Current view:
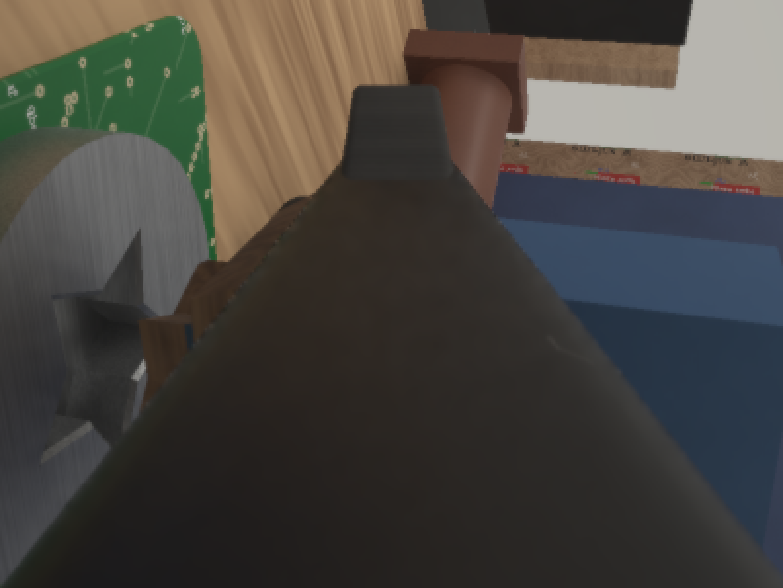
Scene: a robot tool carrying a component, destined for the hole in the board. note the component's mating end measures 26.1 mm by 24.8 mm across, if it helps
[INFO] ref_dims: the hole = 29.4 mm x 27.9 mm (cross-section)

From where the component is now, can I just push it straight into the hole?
Yes. It's lined up and straight, so guide it straight in.
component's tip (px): [176, 364]
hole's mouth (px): [110, 354]
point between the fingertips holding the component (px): [396, 354]
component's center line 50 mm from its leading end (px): [577, 428]
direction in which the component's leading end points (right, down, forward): [-0.96, -0.09, 0.25]
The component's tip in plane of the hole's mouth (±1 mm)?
no
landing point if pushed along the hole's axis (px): [110, 354]
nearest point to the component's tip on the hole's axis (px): [176, 364]
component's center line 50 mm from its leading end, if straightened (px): [577, 428]
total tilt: 0 degrees
